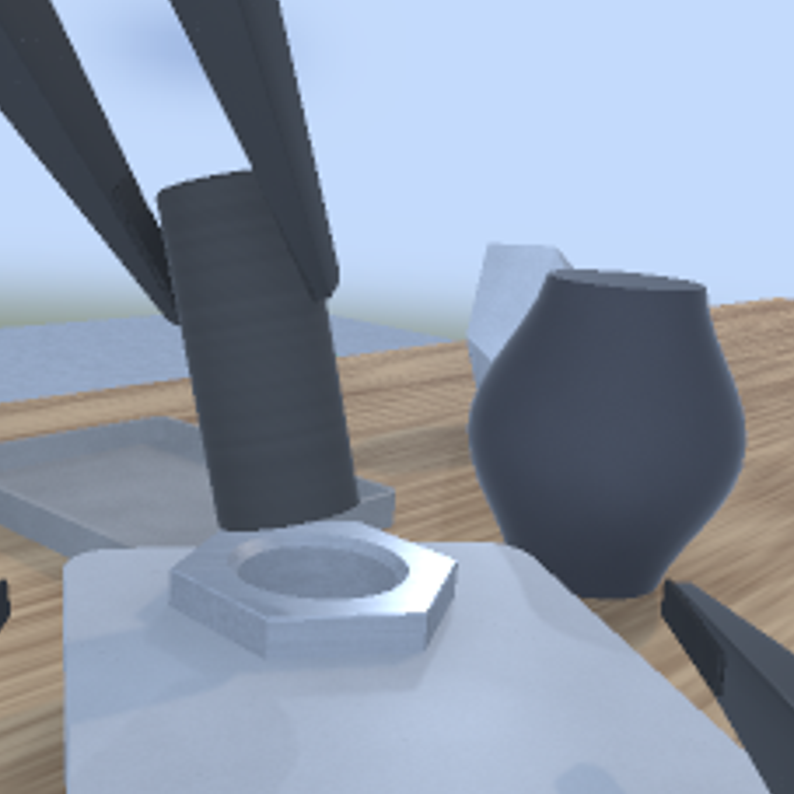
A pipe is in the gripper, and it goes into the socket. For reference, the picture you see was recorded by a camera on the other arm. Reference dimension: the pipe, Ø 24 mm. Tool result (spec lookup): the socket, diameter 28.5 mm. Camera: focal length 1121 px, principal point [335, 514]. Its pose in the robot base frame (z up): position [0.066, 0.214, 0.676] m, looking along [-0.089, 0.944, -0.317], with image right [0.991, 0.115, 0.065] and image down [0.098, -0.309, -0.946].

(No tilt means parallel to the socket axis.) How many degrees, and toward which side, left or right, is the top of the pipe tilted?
13 degrees, left
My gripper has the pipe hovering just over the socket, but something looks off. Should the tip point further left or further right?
Further left.
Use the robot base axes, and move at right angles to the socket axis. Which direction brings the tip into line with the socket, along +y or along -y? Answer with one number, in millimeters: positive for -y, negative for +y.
-9.7
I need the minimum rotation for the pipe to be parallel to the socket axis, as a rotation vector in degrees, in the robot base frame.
[6, 14, 0]
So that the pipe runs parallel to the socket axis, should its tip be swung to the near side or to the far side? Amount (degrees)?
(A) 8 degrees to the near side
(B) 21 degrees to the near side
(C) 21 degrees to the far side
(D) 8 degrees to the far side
D
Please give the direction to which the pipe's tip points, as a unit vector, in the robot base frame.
[0.24, -0.11, -0.96]
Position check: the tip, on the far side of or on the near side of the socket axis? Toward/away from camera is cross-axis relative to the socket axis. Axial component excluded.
Near side
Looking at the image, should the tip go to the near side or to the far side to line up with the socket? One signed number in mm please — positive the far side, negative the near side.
9.1
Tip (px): [289, 513]
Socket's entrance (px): [318, 563]
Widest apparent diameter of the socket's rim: 159 px
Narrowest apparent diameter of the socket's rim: 57 px
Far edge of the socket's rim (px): [318, 537]
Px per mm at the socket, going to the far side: 2.0
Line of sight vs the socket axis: 69 degrees
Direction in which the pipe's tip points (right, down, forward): [0.17, 0.97, 0.18]
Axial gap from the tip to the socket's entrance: 12.3 mm
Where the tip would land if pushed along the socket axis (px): [285, 581]
